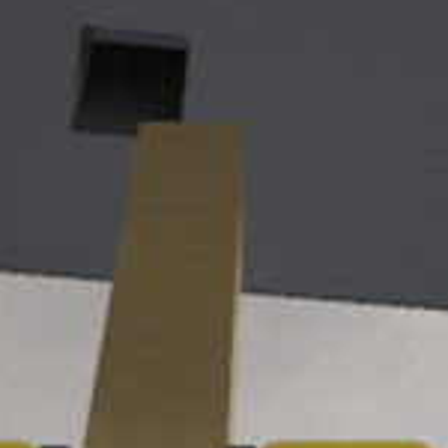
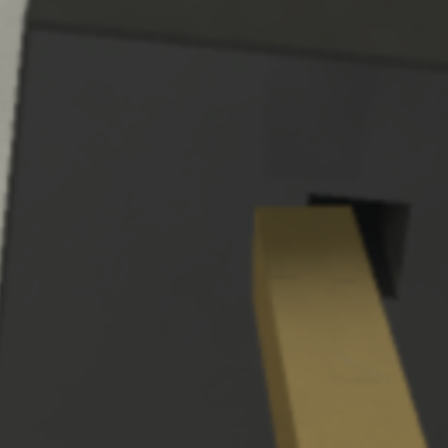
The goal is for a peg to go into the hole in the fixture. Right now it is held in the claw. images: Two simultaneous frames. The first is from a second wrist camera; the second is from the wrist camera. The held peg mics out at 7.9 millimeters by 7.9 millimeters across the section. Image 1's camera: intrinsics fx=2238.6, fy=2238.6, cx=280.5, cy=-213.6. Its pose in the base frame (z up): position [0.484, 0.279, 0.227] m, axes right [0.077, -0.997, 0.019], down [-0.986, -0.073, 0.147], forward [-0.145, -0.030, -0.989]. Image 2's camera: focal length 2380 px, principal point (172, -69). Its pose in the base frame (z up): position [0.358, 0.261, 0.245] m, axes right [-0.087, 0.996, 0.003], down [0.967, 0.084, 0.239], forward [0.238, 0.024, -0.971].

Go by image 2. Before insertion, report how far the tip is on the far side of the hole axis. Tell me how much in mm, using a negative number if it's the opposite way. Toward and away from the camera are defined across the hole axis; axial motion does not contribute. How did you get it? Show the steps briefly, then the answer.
Image 2: tip at (301, 252), hole at (353, 246)
Image 1: tip at (192, 169), hole at (130, 83)
Let g be the gap along the axis, d the offset away from image 2's camera, and s the offset to the right in image 2
s ≈ -4.4 mm
In image 2 it looks -0.4 mm out along the axis: 0.37 g + 0.93 d + 0.03 s = -0.4
In image 1 it looks 5.7 mm out along the axis: 0.28 g - 0.9 d + 0.34 s = 5.7
Solving: g = 10.9 mm, d = -4.6 mm
Answer: -4.6
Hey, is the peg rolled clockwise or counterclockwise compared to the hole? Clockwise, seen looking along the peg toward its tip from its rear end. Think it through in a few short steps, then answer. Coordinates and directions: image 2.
Across its tip, its midline runs from (253, 252) to (349, 252)
Matched to the hole, that would run from (254, 247) to (348, 256)
So it's rolled about 6° counterclockwise
Answer: Counterclockwise
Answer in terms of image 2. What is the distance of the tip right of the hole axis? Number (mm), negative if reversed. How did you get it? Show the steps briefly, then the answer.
Tip at (301, 252), hole at (353, 246)
Gap along the axis ≈ 10.9 mm
Pushed straight in, it lands at (294, 205)
Its miss has a component of 50.8 px left
Scale that way ≈ 11.44 px/mm
Offset = 50.8 / 11.44 = 4.4 mm
Answer: -4.4
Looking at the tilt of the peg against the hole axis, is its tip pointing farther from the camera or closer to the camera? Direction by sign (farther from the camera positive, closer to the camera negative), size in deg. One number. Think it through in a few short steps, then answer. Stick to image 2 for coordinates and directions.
If it were straight, the peg would be seen about 22° from end-on
It's seen about 19° from end-on
Its rear end leans 22 - 19 = 3° closer to the camera, so its tip points farther from the camera
Answer: 3
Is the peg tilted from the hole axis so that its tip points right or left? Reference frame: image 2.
Left
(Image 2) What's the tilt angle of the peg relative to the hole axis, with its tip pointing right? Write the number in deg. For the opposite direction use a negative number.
-2
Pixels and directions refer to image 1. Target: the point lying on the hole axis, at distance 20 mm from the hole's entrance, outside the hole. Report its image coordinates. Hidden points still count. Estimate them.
(117, 159)
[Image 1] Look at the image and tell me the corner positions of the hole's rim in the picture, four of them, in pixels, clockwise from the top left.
(80, 25), (190, 35), (180, 141), (71, 131)
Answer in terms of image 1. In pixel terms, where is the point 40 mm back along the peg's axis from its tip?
(166, 413)
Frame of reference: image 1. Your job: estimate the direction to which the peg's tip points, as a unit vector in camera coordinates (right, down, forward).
[0.00, -0.20, 0.98]
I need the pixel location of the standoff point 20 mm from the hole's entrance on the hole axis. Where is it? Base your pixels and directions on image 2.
(372, 339)
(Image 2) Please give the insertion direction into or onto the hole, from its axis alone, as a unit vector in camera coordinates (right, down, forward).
[0.00, -0.24, 0.97]
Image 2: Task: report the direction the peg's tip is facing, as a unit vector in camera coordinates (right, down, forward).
[-0.02, -0.19, 0.98]
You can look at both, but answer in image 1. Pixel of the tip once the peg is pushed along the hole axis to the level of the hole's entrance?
(195, 127)
